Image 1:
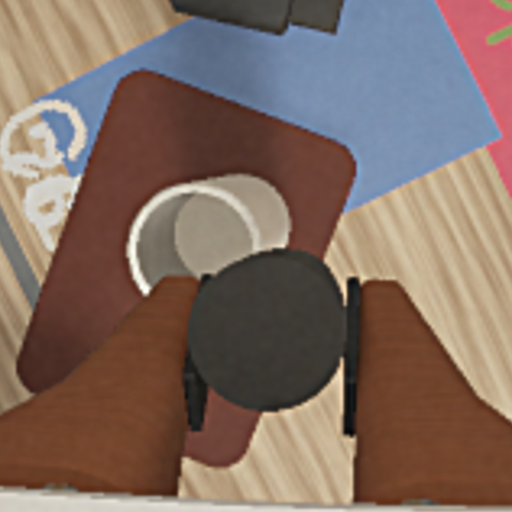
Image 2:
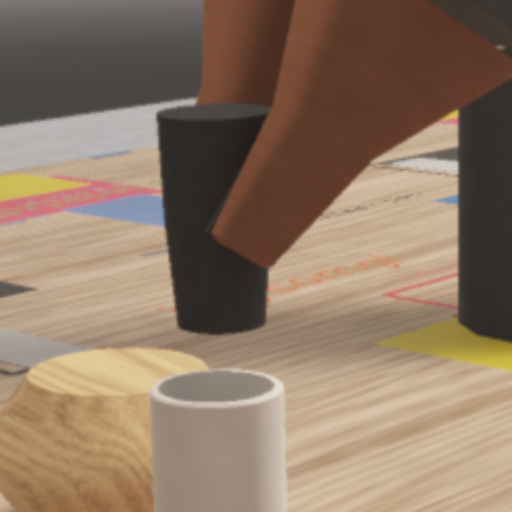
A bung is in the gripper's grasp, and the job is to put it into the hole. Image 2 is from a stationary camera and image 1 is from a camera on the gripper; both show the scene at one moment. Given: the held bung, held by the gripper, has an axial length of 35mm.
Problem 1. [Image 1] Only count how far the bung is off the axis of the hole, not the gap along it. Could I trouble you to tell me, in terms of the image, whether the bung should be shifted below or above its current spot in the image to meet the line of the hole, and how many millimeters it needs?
Above, 6 mm

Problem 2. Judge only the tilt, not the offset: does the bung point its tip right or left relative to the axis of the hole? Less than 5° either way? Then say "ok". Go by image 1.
ok

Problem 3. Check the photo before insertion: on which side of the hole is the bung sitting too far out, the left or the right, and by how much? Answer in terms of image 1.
The right, 15 mm

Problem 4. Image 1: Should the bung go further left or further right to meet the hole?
left
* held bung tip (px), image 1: (290,297)
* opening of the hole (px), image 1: (194,251)
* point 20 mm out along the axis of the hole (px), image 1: (172,264)
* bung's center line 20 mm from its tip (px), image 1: (278,316)
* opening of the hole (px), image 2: (216,386)
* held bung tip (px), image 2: (221,323)
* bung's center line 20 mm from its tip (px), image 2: (217,204)
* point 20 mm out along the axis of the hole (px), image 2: (212,262)
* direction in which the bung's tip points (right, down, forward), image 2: [0.03, 0.98, 0.21]
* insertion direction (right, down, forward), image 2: [0.03, 0.98, 0.20]
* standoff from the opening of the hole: 6 mm
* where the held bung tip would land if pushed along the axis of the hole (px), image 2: (222,358)
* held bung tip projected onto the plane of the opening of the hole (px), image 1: (293,292)

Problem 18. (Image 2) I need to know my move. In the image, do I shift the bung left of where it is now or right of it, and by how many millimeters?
Left of it, 1 mm

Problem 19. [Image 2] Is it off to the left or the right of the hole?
right

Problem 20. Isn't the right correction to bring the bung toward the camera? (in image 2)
Yes
